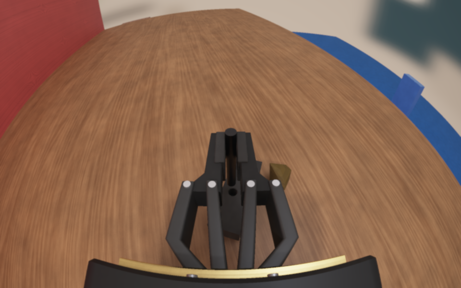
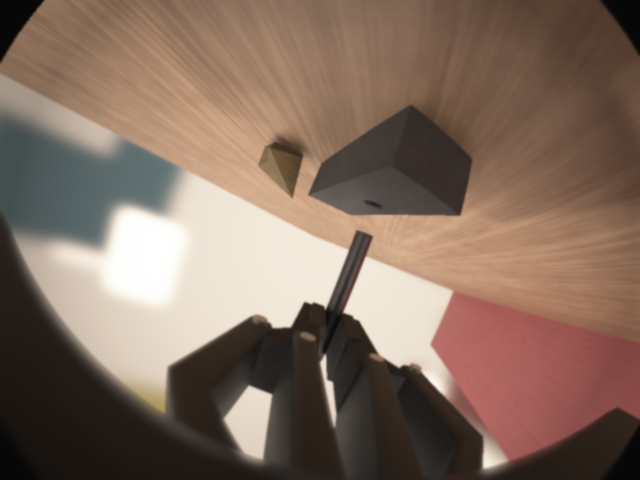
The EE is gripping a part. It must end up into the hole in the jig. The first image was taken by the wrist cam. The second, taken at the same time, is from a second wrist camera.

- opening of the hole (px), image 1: x=232, y=191
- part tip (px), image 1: x=231, y=182
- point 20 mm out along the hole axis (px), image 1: x=233, y=181
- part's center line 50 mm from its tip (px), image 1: x=231, y=148
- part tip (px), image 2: x=364, y=233
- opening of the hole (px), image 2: x=373, y=204
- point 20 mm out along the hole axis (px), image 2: x=357, y=244
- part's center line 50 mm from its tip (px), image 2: x=326, y=329
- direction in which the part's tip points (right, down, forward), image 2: [0.36, -0.93, 0.00]
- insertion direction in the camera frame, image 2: [0.37, -0.93, 0.03]
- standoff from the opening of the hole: 13.6 mm
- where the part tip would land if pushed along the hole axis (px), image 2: x=374, y=207
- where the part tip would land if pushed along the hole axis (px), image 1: x=231, y=189
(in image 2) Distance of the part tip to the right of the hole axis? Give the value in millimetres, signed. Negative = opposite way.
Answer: 1.0
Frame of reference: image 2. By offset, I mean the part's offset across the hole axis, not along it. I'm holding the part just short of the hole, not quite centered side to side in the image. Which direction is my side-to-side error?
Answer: Rightward.
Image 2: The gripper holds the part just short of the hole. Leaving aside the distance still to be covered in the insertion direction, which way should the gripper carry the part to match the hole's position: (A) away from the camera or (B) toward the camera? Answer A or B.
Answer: B
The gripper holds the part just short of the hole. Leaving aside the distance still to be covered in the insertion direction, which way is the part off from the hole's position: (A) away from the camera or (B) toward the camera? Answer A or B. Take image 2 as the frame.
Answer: A
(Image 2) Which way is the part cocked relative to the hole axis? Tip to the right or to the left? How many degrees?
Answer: left, 1°
